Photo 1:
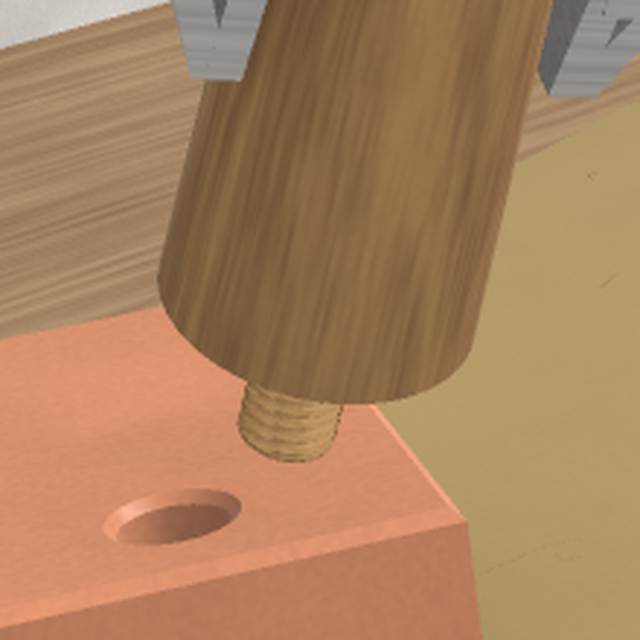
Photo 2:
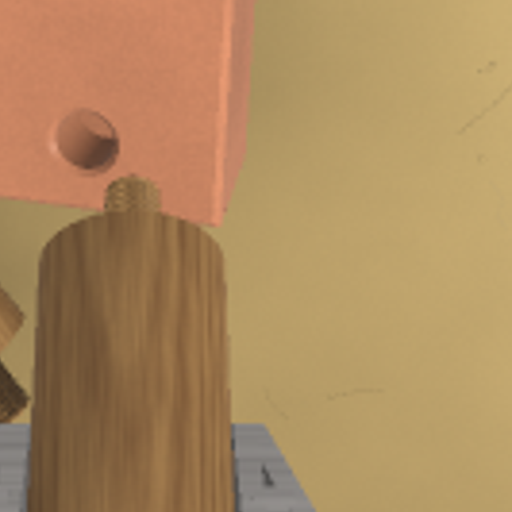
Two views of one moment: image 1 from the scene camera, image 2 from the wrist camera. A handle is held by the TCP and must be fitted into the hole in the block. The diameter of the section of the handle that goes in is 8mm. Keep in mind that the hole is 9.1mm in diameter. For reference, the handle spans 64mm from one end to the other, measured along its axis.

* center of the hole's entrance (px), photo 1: (172, 516)
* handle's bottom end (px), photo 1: (285, 431)
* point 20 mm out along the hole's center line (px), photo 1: (135, 275)
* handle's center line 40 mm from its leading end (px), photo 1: (389, 2)
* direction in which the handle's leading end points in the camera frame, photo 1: [-0.21, 0.84, 0.50]
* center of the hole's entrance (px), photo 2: (83, 142)
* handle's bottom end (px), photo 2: (132, 193)
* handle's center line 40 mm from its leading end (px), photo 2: (131, 468)
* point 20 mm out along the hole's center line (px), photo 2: (38, 202)
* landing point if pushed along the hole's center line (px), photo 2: (143, 174)
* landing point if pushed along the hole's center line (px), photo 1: (296, 507)
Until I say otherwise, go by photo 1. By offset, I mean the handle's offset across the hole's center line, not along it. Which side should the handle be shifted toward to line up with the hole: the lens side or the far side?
the far side
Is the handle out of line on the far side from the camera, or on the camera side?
On the camera side, 2.5 mm.
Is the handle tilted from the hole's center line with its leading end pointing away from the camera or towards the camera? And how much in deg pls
away, 22°
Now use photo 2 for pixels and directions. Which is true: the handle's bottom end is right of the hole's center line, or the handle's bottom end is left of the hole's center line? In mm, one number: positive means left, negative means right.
-9.1
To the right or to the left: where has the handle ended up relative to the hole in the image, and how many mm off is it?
To the right, 9.1 mm
